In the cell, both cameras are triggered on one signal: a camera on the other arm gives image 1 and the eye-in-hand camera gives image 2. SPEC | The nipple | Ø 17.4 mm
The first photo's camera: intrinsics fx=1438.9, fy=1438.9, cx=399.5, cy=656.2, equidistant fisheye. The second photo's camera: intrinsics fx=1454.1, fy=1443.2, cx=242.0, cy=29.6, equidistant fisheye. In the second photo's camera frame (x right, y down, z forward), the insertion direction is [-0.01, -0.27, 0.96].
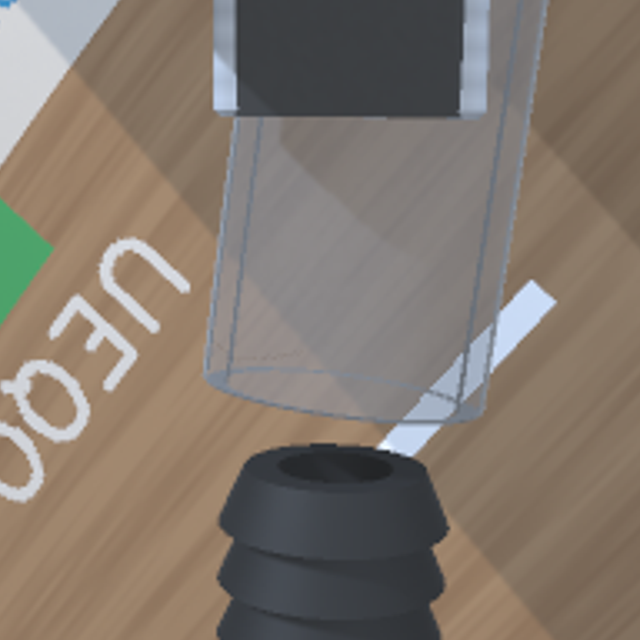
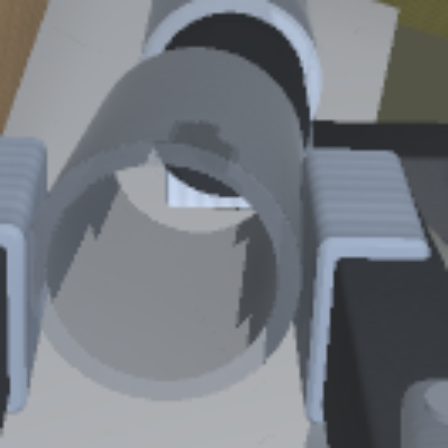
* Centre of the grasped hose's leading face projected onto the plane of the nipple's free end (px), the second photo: (198, 133)
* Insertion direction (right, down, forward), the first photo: [-0.05, 0.92, 0.39]
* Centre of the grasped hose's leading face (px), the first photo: (343, 393)

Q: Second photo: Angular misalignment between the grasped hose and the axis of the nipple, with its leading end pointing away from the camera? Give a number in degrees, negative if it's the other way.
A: 5

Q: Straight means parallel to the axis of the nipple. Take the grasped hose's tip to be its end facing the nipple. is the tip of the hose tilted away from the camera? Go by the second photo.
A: yes
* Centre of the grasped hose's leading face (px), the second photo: (197, 149)
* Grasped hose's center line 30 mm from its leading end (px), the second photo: (170, 244)
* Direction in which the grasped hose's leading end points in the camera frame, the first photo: [-0.14, 0.93, 0.33]

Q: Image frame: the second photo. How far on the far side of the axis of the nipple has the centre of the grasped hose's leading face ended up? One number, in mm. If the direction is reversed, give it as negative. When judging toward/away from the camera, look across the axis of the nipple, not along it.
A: 0

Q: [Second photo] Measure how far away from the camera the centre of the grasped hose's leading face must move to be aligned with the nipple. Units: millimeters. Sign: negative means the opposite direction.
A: 0
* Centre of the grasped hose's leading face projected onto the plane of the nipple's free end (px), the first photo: (340, 455)
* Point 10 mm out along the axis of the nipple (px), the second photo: (229, 170)

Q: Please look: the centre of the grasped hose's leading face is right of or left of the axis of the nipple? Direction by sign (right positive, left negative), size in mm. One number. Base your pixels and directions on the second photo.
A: -3

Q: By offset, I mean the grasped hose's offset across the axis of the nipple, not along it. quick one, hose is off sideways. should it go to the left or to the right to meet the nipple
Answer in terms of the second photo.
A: to the right
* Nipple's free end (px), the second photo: (229, 135)
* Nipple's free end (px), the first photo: (335, 467)

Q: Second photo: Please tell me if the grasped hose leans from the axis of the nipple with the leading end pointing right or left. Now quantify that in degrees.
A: Right, 3°

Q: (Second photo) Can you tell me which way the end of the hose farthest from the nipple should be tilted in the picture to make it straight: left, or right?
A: Right
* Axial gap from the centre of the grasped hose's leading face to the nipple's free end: 5 mm
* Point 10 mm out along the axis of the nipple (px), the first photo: (341, 334)
